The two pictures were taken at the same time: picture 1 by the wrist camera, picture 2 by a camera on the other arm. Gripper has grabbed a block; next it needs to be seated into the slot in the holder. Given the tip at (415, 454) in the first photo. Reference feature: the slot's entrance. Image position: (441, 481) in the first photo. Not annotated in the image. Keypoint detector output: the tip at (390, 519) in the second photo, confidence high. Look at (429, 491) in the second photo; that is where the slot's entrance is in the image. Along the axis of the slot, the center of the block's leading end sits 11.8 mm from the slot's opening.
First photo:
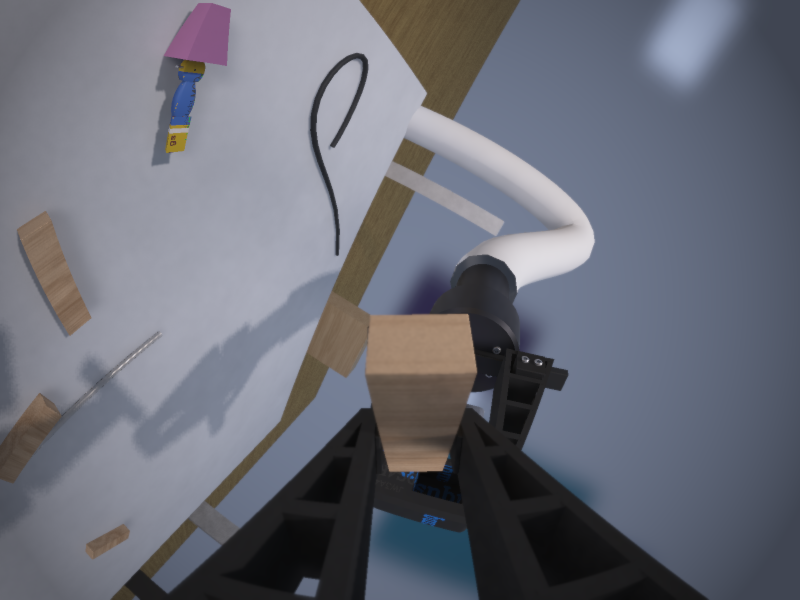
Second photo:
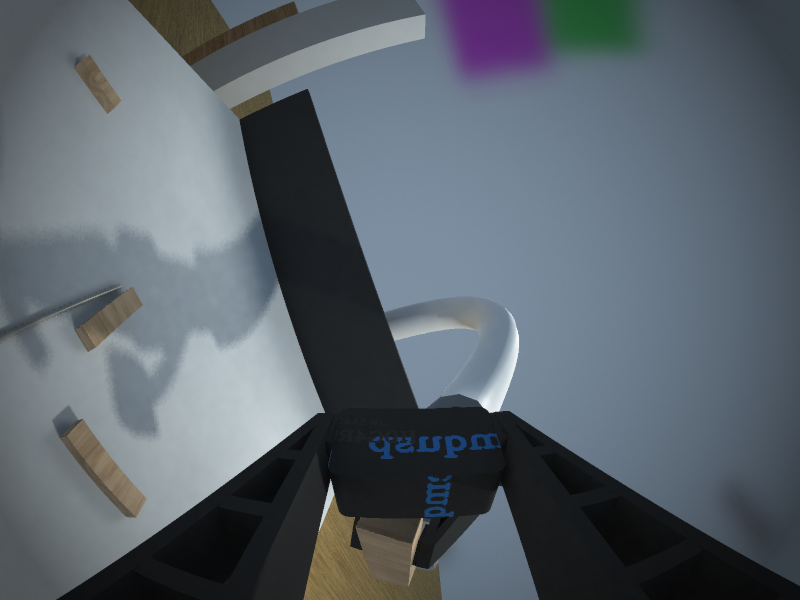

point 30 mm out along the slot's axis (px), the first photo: (453, 450)
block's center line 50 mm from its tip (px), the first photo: (418, 390)
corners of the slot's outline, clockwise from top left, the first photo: (422, 458), (470, 471), (462, 504), (411, 490)
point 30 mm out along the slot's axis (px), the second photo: (424, 537)
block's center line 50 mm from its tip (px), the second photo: (393, 562)
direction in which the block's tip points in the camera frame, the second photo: [0.00, -0.88, -0.47]
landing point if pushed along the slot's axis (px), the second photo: (389, 499)
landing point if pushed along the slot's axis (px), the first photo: (414, 466)
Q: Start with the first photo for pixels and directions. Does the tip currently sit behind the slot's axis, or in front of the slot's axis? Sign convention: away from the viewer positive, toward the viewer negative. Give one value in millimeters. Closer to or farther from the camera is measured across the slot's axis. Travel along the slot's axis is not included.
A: 4
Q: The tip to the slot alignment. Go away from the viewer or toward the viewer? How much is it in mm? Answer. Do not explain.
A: toward, 4 mm
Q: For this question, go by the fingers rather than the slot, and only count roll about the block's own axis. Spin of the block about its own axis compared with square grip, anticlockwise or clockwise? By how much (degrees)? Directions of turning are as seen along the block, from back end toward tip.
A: 0 degrees
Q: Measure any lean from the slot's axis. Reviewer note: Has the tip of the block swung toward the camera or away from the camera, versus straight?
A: The tip has swung 7° away from the camera.
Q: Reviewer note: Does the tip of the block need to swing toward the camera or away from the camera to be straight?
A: The tip needs to swing 7° toward the camera.
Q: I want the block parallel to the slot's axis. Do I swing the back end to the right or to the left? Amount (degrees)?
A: 0 degrees
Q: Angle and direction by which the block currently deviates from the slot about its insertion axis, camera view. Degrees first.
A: 18° counterclockwise
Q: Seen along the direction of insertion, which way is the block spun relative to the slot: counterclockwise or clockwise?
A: It's spun counterclockwise.
